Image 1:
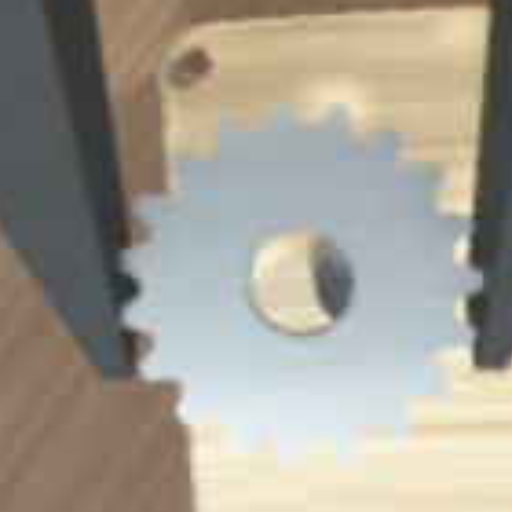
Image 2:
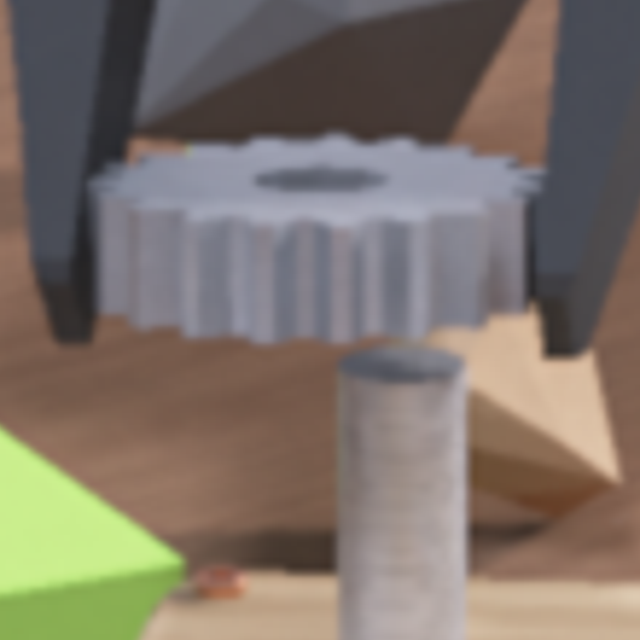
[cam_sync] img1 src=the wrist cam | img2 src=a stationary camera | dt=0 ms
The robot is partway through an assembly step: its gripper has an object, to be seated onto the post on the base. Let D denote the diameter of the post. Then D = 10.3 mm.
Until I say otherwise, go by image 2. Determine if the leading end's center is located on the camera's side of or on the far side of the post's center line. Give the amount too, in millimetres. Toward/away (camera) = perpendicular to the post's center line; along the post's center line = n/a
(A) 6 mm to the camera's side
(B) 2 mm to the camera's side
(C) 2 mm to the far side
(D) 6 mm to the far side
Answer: C
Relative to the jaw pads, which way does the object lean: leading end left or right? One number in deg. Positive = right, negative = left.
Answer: 0
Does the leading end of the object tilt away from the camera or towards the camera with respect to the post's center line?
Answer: towards
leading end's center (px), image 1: (300,280)
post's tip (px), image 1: (360,283)
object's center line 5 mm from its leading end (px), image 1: (300,282)
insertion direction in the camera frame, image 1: [0.06, -0.17, 0.98]
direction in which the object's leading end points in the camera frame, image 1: [0.08, -0.11, 0.99]
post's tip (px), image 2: (402,364)
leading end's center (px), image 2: (320,293)
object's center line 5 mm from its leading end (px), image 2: (320,231)
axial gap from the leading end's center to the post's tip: 5 mm
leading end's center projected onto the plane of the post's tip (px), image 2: (320,357)
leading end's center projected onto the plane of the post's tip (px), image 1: (300,276)
